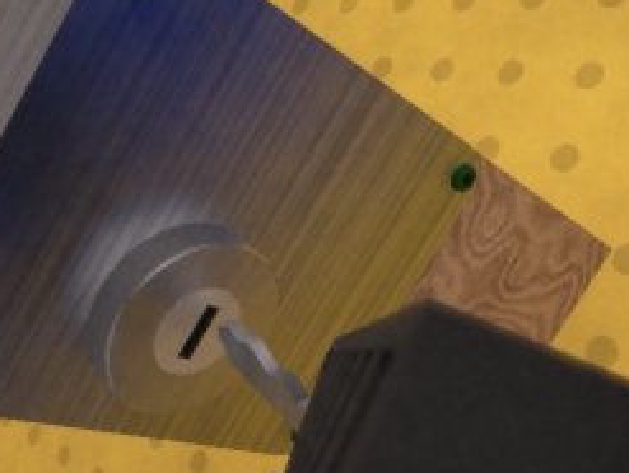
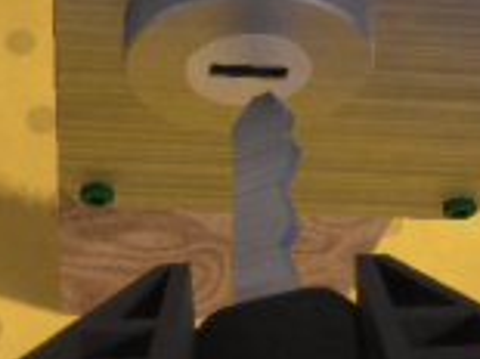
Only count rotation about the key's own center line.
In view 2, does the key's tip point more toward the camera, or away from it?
away
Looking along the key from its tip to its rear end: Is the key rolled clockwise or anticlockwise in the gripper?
clockwise
